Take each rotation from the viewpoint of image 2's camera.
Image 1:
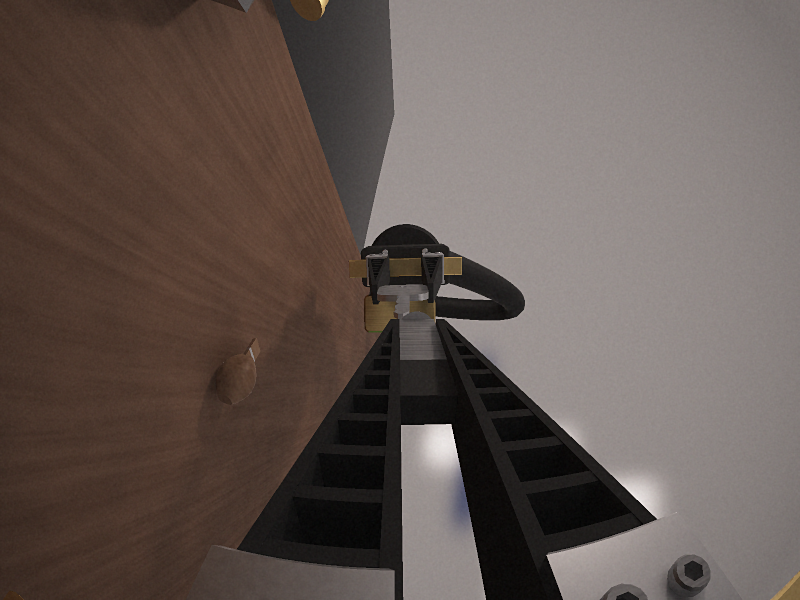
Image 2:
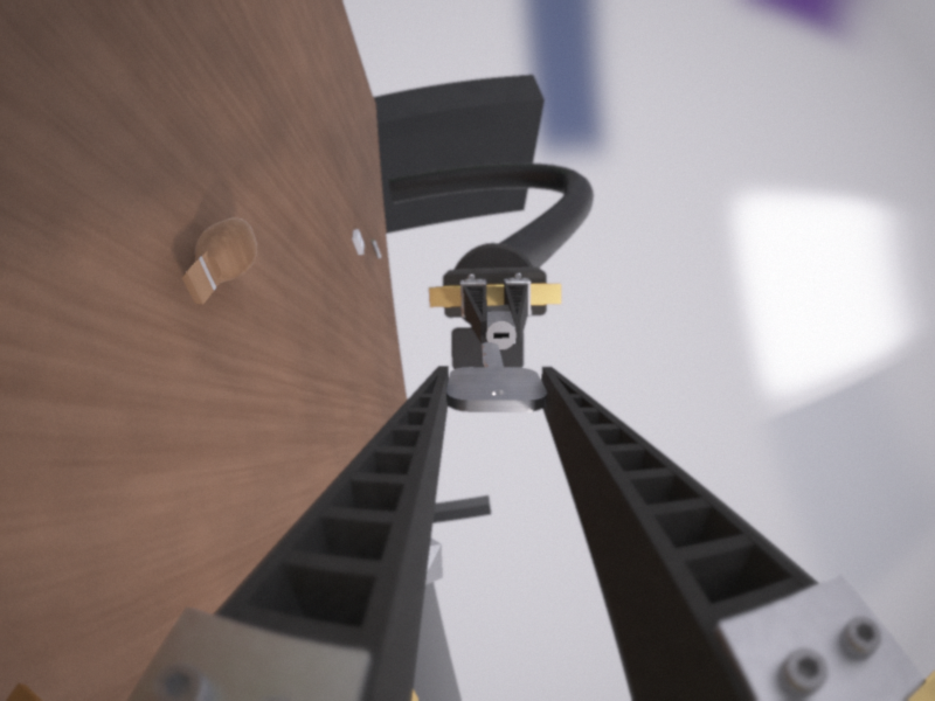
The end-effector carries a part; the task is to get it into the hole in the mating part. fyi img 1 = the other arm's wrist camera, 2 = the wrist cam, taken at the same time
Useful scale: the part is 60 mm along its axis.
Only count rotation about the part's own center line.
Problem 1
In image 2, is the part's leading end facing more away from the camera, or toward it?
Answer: Away
